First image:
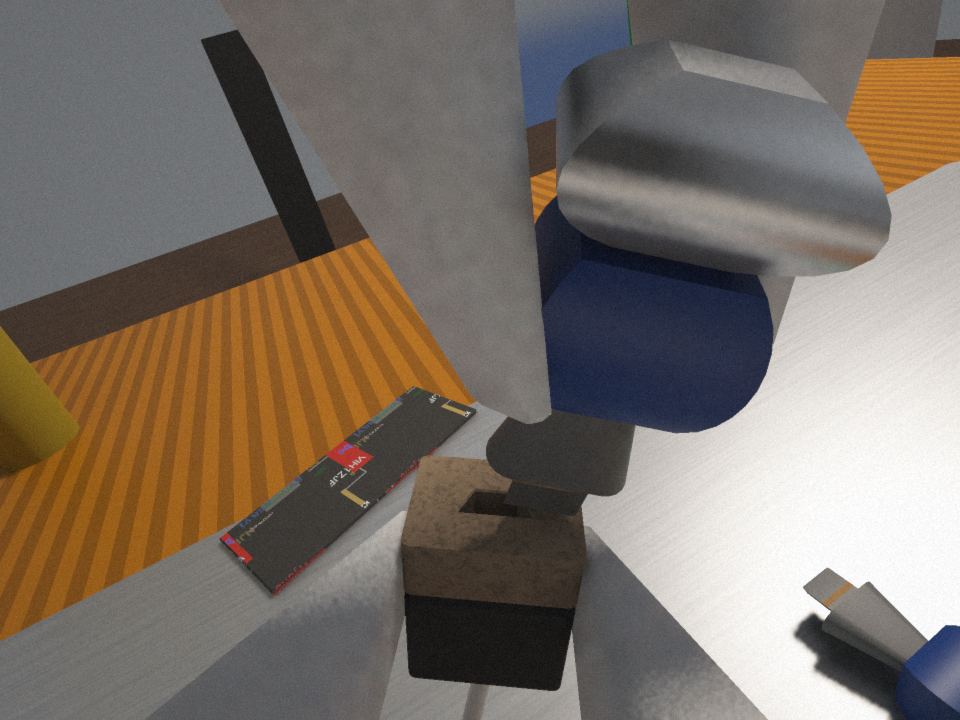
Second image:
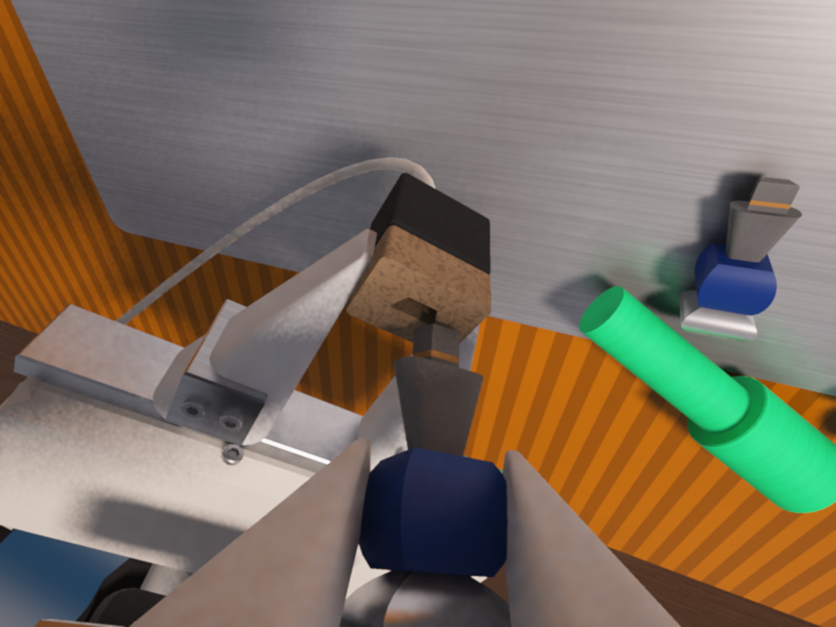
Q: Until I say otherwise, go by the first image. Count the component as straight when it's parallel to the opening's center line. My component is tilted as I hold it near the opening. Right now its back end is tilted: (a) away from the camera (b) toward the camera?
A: b
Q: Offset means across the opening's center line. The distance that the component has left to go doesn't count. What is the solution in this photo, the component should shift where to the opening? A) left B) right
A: A
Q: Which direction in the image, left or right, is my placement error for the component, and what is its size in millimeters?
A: Right, 6 mm
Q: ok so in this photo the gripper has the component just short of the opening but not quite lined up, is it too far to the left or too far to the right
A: too far to the right
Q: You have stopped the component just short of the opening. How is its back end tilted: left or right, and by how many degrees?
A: Right, 10°
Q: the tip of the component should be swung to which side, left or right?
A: right
